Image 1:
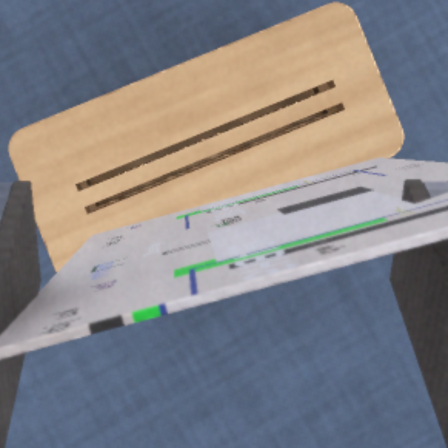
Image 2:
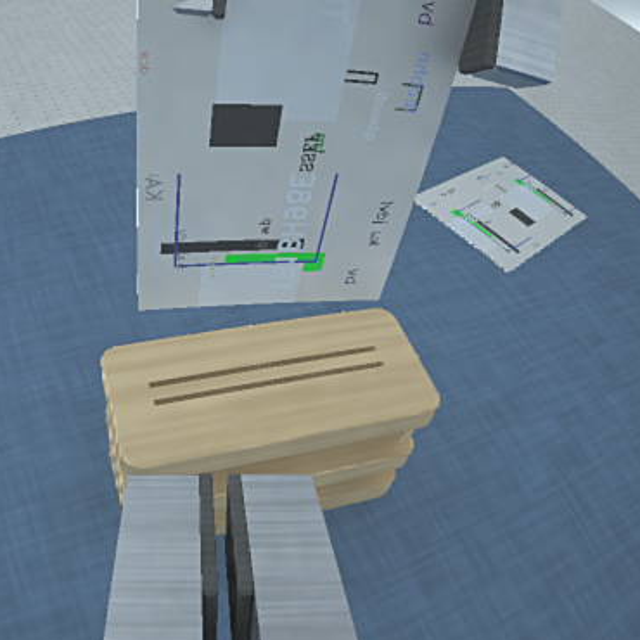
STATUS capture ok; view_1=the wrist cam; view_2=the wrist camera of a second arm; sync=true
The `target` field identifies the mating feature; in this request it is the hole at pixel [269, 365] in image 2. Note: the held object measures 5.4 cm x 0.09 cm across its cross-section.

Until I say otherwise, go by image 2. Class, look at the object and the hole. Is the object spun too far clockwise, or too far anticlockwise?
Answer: clockwise

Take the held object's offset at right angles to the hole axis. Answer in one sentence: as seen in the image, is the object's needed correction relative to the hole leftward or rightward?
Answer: Its needed correction is rightward.

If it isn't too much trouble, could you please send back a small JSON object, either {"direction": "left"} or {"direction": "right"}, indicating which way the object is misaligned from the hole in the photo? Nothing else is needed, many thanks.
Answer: {"direction": "left"}

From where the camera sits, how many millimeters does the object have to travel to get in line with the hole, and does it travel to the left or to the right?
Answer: 4 mm, to the right

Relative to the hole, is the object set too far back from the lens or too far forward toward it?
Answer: Too far back from the lens, 7 mm.

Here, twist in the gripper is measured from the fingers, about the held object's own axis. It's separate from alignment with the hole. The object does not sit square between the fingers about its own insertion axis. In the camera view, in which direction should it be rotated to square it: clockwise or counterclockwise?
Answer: Clockwise
